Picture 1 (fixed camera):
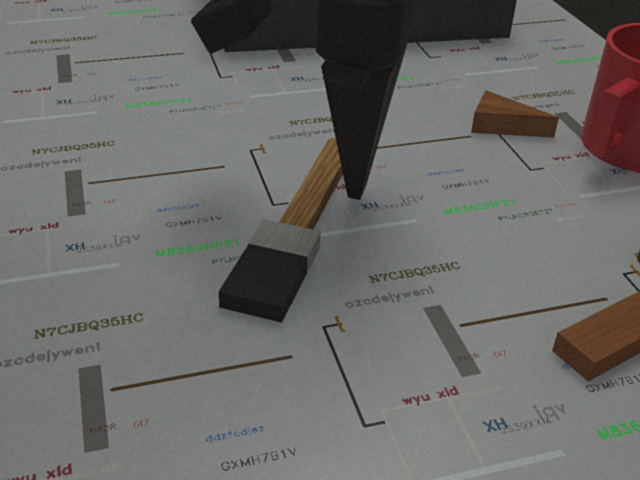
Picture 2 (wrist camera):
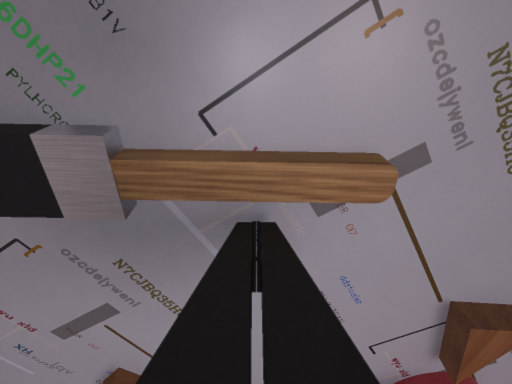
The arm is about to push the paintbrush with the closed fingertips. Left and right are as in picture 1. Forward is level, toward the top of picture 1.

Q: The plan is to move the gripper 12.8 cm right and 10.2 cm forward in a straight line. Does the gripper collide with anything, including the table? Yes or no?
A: Yes
